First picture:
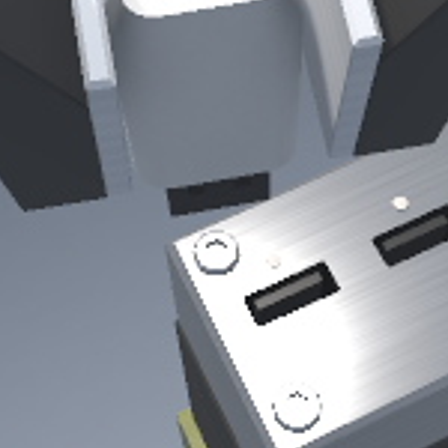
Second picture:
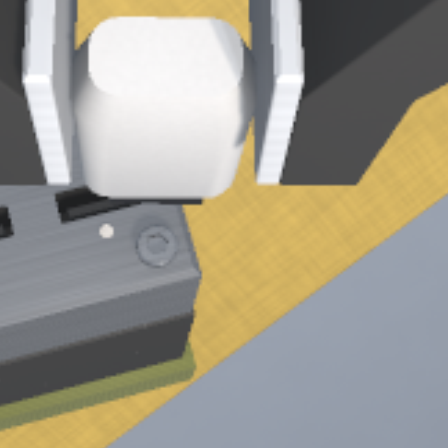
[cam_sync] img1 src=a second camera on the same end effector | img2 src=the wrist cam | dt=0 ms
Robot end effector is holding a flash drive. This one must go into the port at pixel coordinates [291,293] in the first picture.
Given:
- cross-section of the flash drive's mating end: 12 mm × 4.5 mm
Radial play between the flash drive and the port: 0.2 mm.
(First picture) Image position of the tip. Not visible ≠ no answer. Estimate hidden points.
(217, 192)
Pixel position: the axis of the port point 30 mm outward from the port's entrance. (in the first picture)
(295, 189)
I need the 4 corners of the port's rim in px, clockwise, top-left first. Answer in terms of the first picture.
(241, 297), (324, 259), (341, 290), (257, 328)
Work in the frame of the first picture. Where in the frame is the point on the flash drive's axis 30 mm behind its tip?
(205, 50)
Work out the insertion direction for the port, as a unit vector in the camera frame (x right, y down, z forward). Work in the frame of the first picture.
[0.04, 0.49, 0.87]
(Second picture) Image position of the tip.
(156, 187)
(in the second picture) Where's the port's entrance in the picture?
(98, 198)
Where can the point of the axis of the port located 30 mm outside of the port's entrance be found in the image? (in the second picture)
(91, 131)
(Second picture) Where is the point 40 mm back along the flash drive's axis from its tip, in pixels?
(165, 65)
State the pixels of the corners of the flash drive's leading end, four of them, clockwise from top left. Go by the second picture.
(109, 170), (202, 171), (202, 204), (109, 204)
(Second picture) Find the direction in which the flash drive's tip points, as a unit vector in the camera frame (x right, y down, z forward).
[-0.03, 0.31, 0.95]
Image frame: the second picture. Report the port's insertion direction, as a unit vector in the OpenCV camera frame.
[-0.03, 0.31, 0.95]
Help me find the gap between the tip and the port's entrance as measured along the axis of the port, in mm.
22.8 mm
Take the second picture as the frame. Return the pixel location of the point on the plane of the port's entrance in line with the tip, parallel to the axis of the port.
(152, 232)
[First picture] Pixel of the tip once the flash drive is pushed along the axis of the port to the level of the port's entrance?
(224, 270)
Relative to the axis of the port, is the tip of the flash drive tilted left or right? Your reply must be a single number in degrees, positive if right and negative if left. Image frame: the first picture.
0
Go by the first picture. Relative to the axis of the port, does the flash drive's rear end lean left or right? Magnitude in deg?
0°
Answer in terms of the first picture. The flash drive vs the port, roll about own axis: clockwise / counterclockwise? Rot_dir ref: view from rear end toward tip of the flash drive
Clockwise
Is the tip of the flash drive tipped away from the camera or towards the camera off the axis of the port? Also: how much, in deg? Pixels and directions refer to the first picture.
0°
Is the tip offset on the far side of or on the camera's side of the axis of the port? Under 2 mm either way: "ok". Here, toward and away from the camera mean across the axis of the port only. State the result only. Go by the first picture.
Far side
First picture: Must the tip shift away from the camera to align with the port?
No
